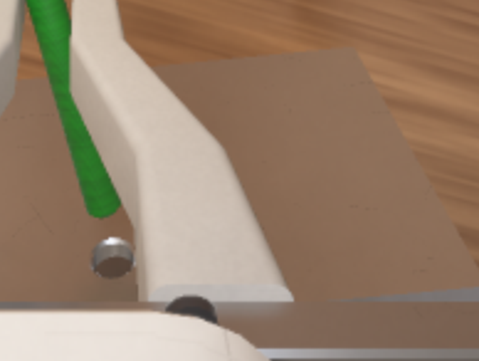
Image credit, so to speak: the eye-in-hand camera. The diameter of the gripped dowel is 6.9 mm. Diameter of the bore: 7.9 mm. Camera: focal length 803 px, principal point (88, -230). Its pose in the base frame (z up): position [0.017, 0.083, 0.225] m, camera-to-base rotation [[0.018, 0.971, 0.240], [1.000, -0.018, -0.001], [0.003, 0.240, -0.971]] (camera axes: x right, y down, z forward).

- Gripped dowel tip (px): (105, 209)
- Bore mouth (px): (112, 258)
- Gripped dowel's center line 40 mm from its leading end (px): (47, 5)
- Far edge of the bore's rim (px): (110, 241)
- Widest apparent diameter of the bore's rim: 42 px
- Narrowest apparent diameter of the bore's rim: 35 px
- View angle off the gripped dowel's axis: 58°
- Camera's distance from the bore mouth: 17.6 cm
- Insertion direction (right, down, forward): [0.11, 0.96, 0.24]
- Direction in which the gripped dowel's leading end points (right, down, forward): [0.27, 0.96, 0.07]
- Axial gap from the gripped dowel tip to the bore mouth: 10.4 mm
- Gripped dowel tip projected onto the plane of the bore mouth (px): (111, 255)
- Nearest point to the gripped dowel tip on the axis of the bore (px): (107, 211)
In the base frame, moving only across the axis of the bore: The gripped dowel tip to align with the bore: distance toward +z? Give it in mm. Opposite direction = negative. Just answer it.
0.6
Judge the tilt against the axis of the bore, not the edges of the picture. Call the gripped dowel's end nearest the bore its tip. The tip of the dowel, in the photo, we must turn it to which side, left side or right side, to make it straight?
left
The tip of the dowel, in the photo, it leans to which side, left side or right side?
right
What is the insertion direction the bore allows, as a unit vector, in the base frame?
[1.00, 0.09, 0.00]
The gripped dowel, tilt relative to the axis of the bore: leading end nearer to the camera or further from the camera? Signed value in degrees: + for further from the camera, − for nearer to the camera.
-10
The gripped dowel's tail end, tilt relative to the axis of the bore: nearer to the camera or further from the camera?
Further
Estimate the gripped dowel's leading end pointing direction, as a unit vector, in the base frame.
[0.95, 0.25, 0.16]
